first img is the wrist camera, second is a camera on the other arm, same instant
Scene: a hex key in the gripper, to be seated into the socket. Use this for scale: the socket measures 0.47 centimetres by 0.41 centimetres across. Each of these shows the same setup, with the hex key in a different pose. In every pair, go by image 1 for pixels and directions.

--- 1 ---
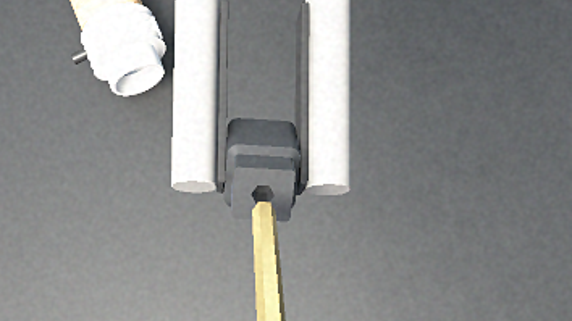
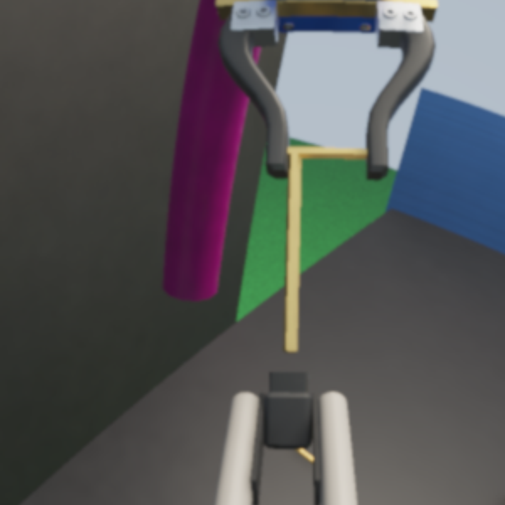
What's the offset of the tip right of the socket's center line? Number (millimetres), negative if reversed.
0
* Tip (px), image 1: (263,210)
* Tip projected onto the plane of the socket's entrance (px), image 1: (262,194)
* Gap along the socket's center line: 7 mm

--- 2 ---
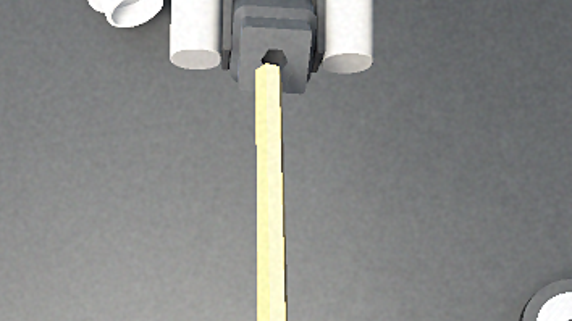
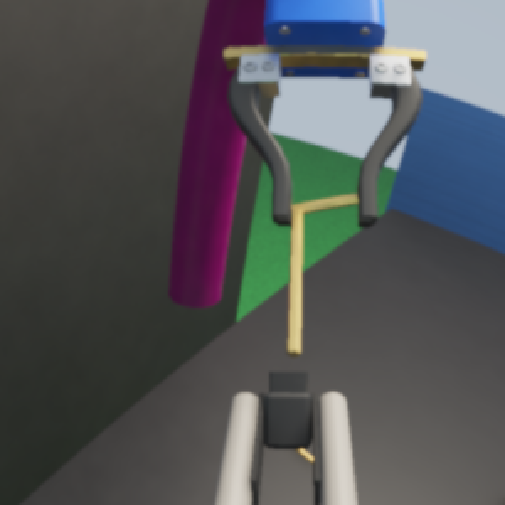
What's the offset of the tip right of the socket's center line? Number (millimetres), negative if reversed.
-1
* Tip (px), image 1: (268,71)
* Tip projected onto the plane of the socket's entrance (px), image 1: (267,59)
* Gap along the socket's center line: 6 mm

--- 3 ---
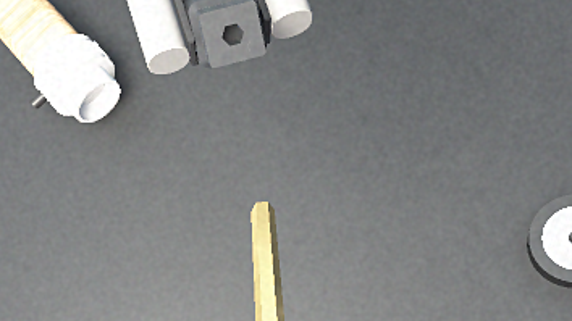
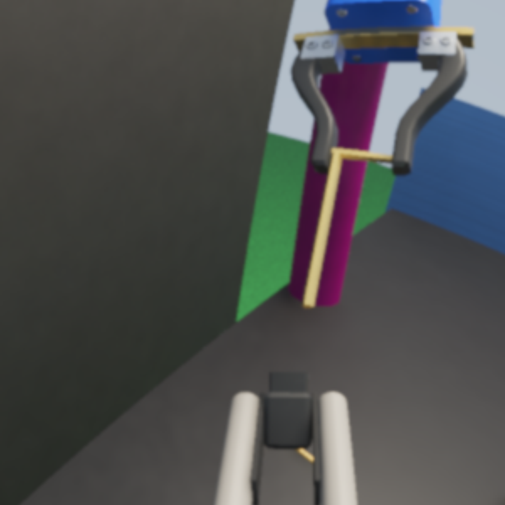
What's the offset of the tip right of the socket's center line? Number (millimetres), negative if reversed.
2
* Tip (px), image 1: (262,210)
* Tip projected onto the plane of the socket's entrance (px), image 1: (241,169)
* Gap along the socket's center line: 28 mm

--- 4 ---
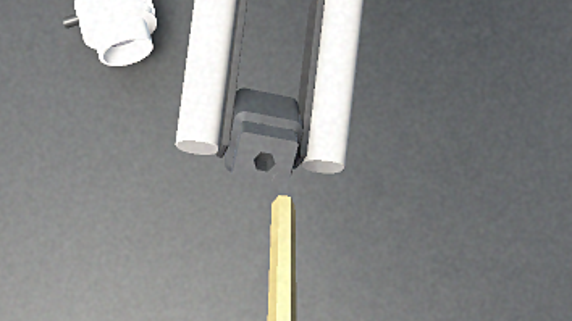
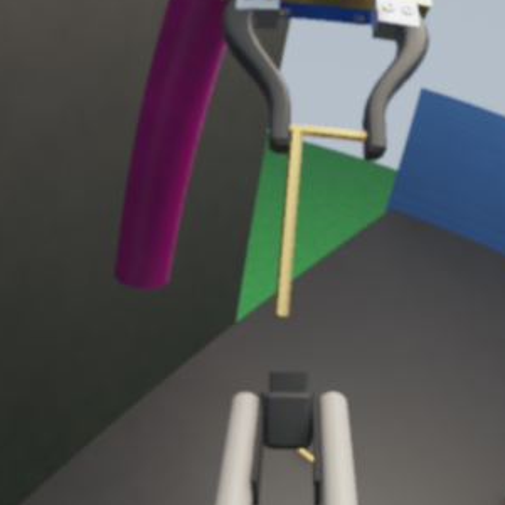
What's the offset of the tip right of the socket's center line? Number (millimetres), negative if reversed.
3
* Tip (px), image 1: (283,204)
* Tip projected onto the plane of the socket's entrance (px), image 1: (279,165)
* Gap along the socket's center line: 18 mm

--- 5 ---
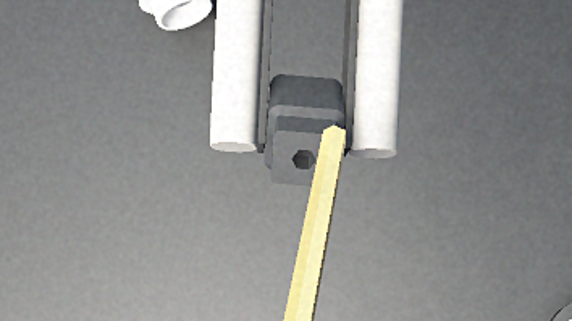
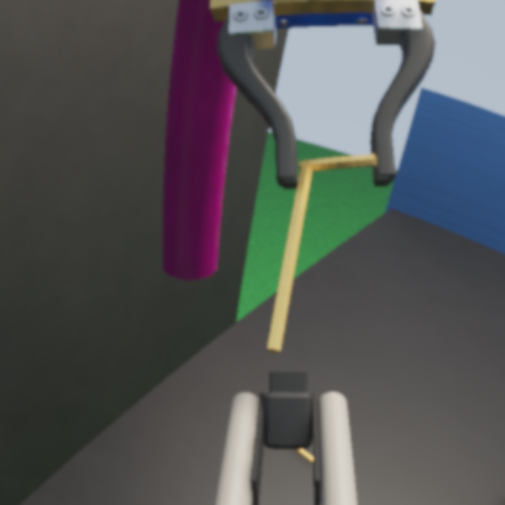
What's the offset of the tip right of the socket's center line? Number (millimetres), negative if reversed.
6
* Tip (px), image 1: (334,134)
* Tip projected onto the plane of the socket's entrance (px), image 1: (333,119)
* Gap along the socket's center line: 6 mm
